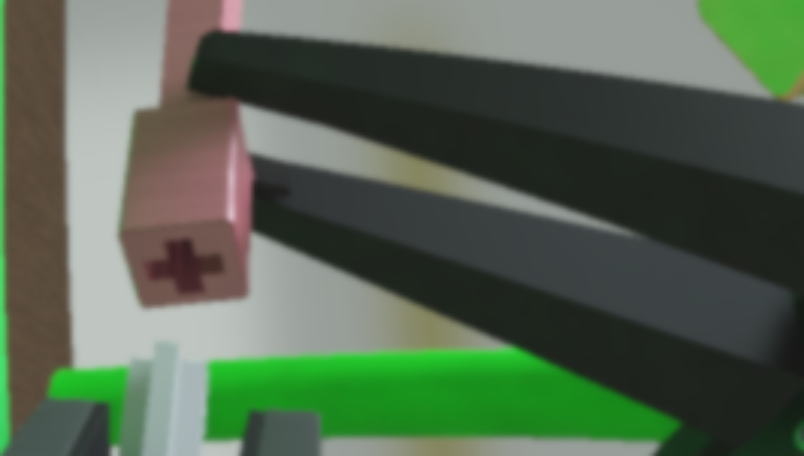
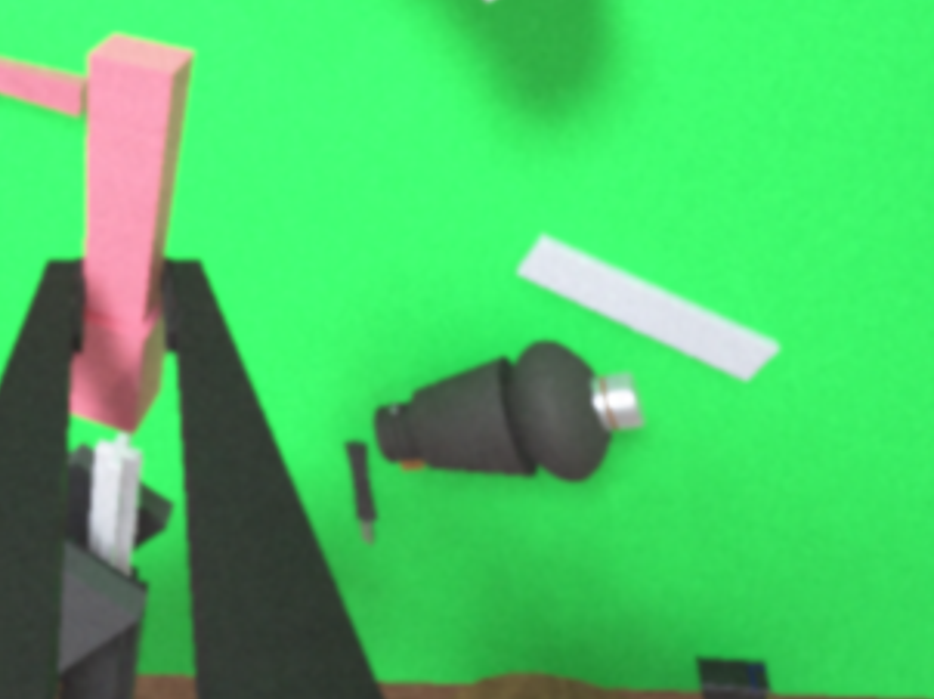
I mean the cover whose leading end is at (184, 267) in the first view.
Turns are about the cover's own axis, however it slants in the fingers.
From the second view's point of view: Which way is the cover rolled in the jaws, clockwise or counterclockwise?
clockwise
